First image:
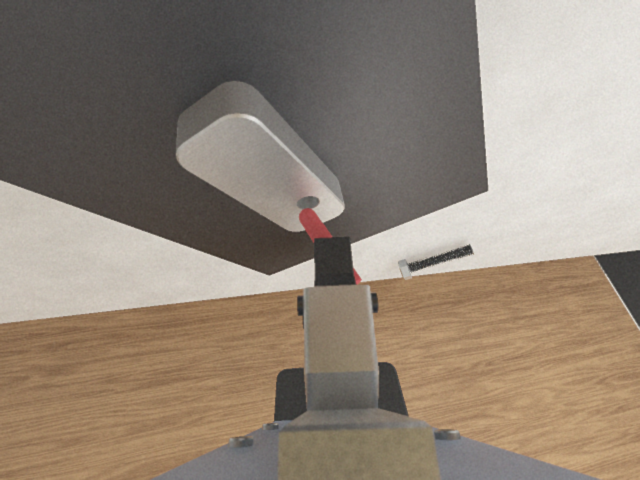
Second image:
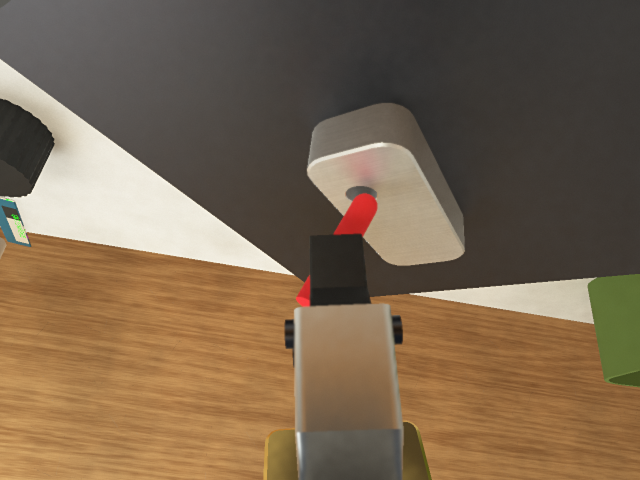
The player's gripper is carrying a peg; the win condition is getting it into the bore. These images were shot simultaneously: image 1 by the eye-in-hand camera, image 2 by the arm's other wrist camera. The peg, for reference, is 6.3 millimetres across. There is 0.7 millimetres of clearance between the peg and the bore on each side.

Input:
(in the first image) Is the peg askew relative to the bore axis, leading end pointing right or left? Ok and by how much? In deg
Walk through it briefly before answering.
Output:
Leading end at [303, 210]
10 mm back along its center line: [318, 232]
If it were straight, that would be at [307, 235]
The difference has a component of 10.9 px right
At about 2.97 px/mm, that's 10.9 / 2.97 = 3.7 mm
Its rear end leans asin(3.7 / 10) = 22° that way, so its leading end points left
=> 22° left
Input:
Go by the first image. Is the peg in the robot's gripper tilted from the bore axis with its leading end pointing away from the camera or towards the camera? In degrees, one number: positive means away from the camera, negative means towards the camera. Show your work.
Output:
Leading end at [303, 210]
10 mm back along its center line: [318, 232]
If it were straight, that would be at [307, 235]
The difference has a component of 0.5 px away from the camera
At about 1.37 px/mm, that's 0.5 / 1.37 = 0.4 mm
Its rear end leans asin(0.4 / 10) = 2° that way, so its leading end points towards the camera
=> -2
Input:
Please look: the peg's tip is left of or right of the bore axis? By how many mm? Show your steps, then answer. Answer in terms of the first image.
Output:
Leading end at [303, 210], bore at [308, 203]
Gap along the axis ≈ 1.6 mm
Pushed straight in, it lands at [302, 206]
Its miss has a component of 6.1 px left
Scale that way ≈ 2.86 px/mm
Offset = 6.1 / 2.86 = 2.1 mm
=> 2.1 mm left
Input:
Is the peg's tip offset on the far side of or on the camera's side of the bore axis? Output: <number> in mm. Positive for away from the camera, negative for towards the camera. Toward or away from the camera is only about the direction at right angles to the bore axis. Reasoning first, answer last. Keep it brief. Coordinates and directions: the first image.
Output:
The first image: leading end at [303, 210], bore at [308, 203]
The second image: leading end at [369, 197], bore at [361, 195]
Let g be the gap along the axis, d the offset away from the first image's camera, and s the offset to the right in the first image
s ≈ -2.1 mm
In the first image it looks 2.3 mm out along the axis: 0.83 g + 0.55 d + 0.01 s = 2.3
In the second image it looks 0.3 mm out along the axis: 0.84 g - 0.55 d + 0.01 s = 0.3
Solving: g = 1.6 mm, d = 1.8 mm
=> 1.8
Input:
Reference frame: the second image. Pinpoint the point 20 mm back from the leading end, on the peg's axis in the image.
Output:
[332, 262]
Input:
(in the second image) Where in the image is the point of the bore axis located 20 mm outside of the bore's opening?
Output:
[355, 268]
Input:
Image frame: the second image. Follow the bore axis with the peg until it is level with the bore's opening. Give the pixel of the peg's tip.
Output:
[370, 191]
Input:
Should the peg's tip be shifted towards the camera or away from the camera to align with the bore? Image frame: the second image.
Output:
away
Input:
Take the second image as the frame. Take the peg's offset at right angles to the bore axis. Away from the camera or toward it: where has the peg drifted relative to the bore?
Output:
Toward it
